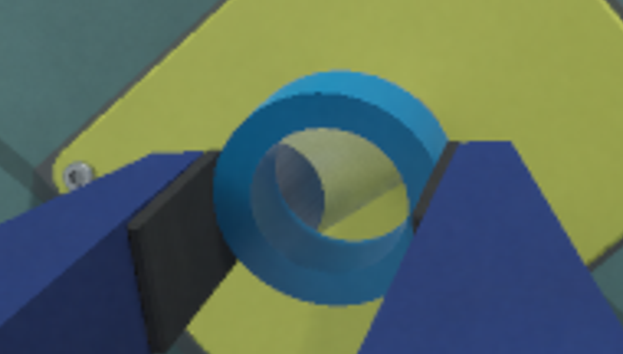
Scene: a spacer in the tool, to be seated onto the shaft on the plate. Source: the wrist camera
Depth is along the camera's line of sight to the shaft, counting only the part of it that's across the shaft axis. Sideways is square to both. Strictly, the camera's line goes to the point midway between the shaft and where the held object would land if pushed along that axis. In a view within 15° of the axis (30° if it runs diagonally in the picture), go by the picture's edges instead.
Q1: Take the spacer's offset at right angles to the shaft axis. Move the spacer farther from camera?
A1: Yes
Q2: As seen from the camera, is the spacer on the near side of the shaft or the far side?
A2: near
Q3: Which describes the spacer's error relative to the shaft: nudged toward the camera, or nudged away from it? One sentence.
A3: It's nudged toward the camera.
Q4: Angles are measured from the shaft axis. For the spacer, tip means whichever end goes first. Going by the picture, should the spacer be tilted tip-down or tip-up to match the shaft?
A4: tip-down
